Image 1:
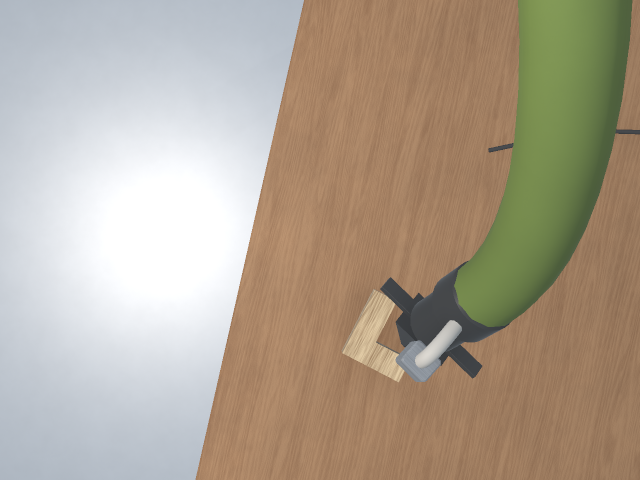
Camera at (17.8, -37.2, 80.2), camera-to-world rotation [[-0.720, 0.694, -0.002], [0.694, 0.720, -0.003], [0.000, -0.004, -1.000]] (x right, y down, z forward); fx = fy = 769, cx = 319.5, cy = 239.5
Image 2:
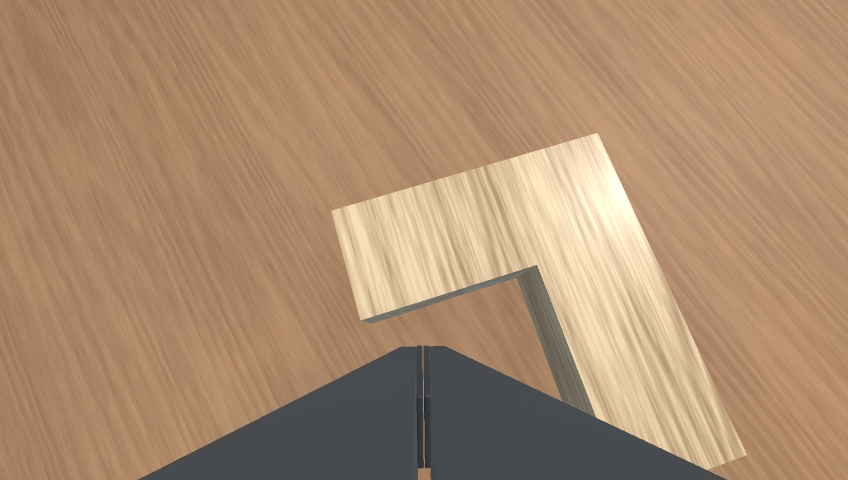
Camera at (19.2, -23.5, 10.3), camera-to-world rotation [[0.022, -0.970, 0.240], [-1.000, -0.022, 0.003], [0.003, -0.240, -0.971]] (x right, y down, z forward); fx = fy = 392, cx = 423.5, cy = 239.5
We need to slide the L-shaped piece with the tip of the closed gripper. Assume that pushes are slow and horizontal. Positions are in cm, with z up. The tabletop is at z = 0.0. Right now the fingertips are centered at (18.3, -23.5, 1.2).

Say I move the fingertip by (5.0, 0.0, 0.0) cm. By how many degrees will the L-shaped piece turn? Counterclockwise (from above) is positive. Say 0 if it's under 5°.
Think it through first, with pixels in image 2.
The push goes from (423, 378) to (429, 167).
In image 2, it goes mostly up.
The center of mass is at (534, 280).
The push's line passes left of the center of mass.
Pushing up, left of the center of mass, turns it clockwise.
Answer: -44
